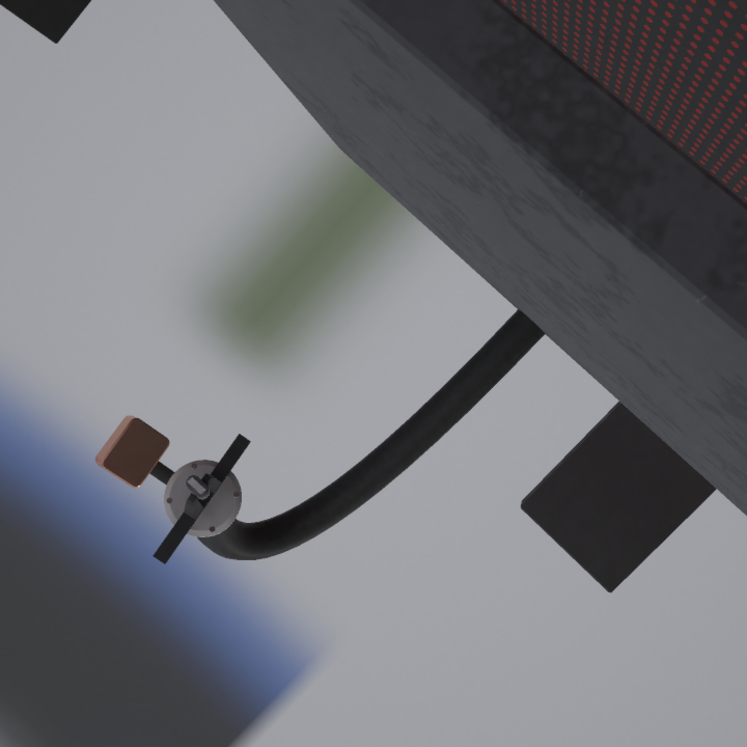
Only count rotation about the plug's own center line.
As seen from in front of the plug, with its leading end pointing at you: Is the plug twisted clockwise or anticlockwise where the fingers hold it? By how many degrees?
clockwise, 9°

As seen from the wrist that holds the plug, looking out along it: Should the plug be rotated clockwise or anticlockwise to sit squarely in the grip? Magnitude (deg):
clockwise, 9°

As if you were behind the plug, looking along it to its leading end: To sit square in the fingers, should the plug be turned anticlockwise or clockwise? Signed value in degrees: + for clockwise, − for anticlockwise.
9

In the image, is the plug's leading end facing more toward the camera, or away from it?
toward
